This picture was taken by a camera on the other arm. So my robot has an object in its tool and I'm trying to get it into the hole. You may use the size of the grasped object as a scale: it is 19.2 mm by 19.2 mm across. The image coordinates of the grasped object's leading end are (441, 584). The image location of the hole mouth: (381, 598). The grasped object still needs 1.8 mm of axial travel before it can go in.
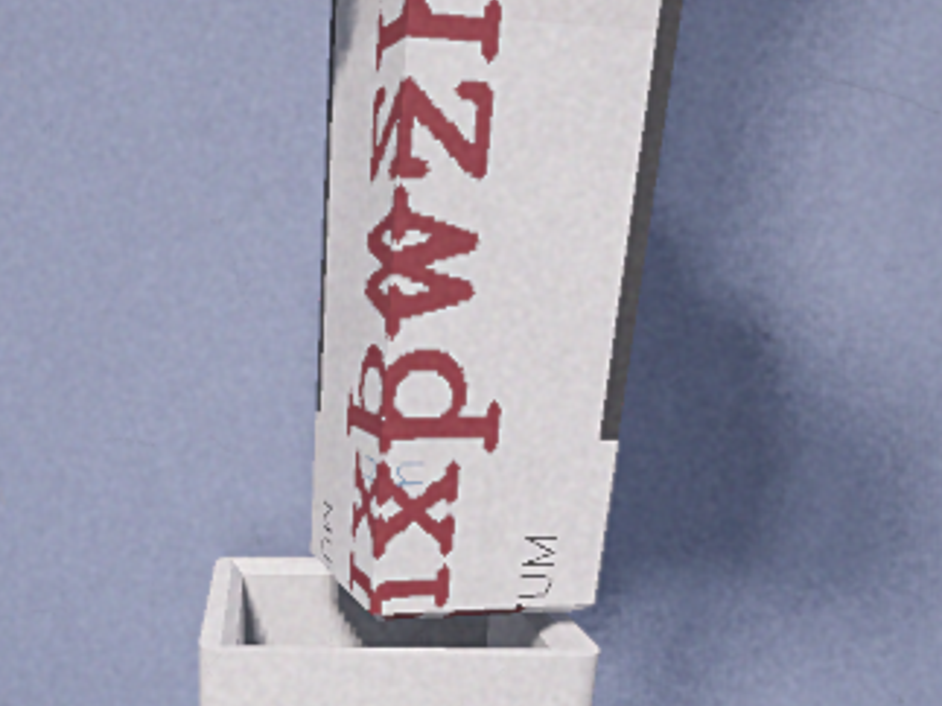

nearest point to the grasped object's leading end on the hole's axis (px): (382, 579)
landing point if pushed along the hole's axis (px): (439, 604)

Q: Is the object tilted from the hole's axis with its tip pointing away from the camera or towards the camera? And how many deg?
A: away, 1°

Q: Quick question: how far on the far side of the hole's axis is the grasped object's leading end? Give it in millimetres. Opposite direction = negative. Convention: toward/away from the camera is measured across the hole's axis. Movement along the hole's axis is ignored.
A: -1

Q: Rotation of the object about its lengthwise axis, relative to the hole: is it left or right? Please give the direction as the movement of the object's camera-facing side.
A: right

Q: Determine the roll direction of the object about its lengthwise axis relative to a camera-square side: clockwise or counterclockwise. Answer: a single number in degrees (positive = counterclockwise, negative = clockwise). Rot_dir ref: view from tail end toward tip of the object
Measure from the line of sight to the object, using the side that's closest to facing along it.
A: +22

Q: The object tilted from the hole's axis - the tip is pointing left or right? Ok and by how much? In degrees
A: left, 1°
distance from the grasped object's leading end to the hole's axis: 5 mm
